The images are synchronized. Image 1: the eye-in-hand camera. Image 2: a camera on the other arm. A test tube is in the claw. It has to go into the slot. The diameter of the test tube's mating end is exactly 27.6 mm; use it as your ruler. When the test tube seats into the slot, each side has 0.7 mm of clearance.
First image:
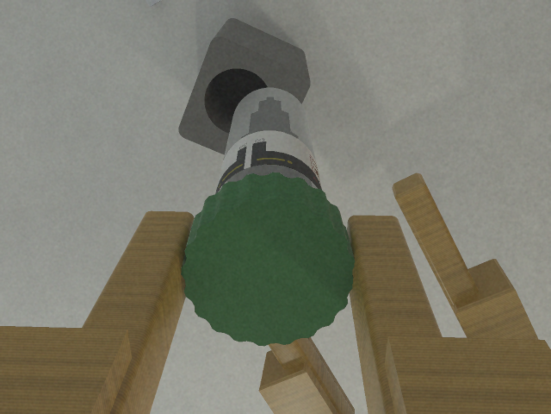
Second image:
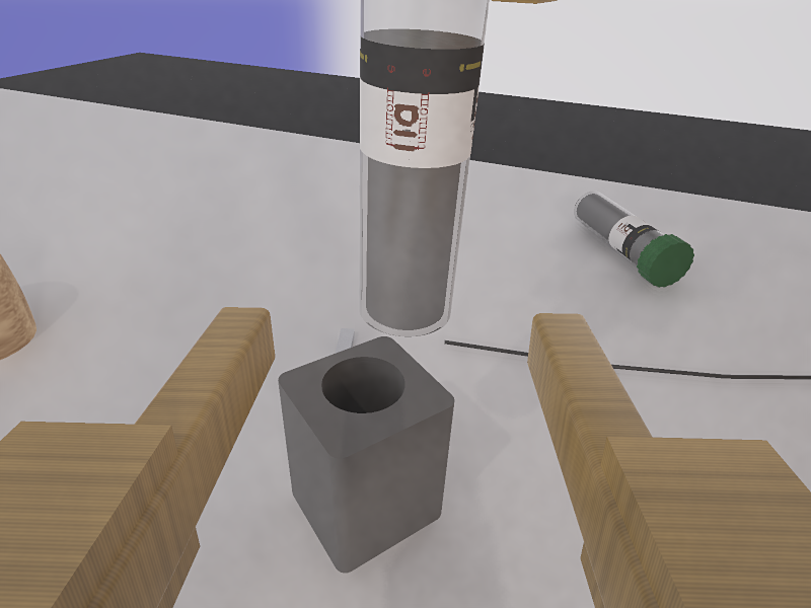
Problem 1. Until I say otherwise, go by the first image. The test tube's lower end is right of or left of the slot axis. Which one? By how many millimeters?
right, 14.0 mm

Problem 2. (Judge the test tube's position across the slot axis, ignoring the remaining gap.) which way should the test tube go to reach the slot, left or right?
left

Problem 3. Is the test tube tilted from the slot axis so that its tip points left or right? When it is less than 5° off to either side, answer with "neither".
neither

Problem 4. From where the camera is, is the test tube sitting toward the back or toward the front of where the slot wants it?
front

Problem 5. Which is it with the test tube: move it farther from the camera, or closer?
Move it farther from the camera, 4.3 mm.

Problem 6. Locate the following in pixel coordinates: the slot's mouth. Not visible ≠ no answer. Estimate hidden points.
[238, 102]

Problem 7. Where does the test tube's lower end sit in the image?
[270, 124]

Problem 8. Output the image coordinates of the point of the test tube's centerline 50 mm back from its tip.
[269, 177]

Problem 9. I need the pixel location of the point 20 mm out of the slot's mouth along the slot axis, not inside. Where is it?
[234, 116]

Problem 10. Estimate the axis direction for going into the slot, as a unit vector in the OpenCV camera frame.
[0.01, -0.44, 0.90]

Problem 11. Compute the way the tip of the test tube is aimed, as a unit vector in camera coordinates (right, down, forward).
[-0.01, -0.44, 0.90]

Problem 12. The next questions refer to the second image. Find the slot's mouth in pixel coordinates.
[363, 383]

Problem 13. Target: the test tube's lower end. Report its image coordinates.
[404, 311]

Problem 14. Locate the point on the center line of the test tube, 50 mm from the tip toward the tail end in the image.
[415, 147]

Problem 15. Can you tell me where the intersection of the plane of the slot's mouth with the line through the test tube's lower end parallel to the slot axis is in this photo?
[401, 397]

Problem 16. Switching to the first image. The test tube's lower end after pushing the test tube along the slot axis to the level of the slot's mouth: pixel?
[271, 99]

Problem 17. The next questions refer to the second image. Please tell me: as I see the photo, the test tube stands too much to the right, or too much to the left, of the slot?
Too much to the right

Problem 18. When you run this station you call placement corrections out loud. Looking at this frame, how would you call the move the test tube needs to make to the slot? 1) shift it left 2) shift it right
1
